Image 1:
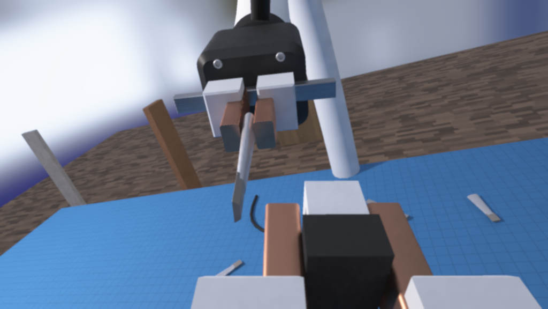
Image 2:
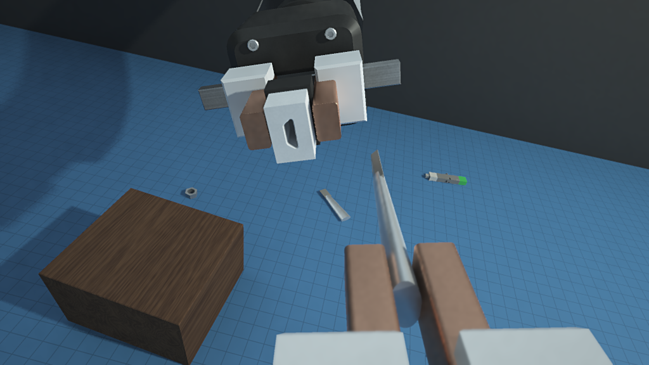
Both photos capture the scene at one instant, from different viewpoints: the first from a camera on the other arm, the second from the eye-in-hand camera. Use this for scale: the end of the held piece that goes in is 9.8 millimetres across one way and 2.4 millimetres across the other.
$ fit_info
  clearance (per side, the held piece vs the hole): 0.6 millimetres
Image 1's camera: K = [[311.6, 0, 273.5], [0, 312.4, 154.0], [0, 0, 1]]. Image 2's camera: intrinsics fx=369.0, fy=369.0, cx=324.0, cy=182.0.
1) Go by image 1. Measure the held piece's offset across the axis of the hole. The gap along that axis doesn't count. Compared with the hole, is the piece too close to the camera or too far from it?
Too far
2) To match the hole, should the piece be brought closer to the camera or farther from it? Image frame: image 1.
Closer
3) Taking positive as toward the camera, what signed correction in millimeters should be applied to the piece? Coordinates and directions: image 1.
+9.5 mm
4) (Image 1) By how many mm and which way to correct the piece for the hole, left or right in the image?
27.3 mm right
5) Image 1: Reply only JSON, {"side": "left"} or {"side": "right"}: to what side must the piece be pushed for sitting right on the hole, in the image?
{"side": "right"}
